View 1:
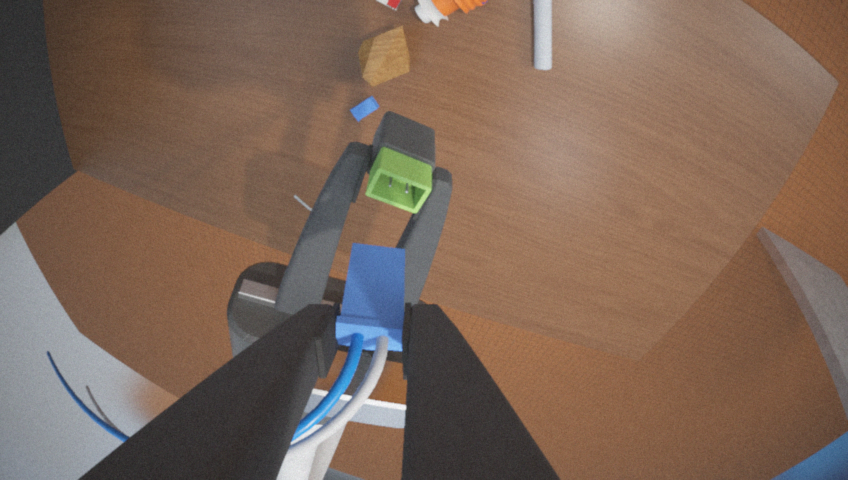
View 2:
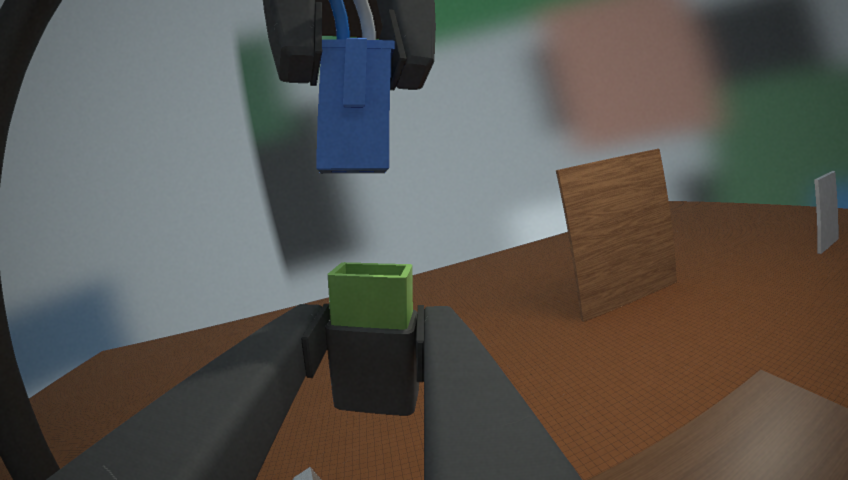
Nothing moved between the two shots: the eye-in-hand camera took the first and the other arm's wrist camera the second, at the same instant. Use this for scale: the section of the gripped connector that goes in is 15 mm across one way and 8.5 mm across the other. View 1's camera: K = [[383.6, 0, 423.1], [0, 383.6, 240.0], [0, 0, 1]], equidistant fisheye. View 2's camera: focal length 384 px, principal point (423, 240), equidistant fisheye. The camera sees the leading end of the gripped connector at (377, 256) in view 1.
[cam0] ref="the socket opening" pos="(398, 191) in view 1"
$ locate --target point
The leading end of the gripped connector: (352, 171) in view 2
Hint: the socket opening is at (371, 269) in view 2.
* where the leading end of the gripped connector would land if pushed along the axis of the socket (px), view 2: (355, 276)
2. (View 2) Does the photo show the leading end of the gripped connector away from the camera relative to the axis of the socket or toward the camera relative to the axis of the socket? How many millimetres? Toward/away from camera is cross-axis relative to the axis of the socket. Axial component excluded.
6.0 mm toward
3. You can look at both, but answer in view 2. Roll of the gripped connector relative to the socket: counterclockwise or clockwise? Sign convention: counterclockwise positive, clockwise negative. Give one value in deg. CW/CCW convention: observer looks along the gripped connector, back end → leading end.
16
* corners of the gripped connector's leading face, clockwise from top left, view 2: (316, 169), (389, 169), (385, 173), (319, 173)
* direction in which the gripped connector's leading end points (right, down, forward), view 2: [0.00, 1.00, 0.08]
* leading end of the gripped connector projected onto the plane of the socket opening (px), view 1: (384, 203)
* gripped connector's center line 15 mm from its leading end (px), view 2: (354, 104)
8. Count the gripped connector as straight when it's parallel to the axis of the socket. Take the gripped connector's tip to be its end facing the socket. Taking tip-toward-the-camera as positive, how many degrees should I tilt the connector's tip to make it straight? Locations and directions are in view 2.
-6 degrees
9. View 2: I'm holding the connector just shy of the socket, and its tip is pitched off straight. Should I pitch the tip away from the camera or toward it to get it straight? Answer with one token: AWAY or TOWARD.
AWAY
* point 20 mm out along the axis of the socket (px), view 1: (393, 235)
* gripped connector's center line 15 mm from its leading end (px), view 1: (373, 294)
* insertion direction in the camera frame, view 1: [0.02, -0.72, 0.69]
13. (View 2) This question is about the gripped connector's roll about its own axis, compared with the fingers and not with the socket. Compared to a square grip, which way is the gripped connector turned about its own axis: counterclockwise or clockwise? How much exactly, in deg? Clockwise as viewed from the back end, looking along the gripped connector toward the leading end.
11° clockwise
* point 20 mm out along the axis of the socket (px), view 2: (369, 185)
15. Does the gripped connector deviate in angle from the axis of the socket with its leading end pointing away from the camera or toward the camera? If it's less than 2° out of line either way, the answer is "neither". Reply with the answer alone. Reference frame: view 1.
away
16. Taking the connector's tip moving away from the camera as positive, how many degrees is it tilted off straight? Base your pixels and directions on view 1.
6°
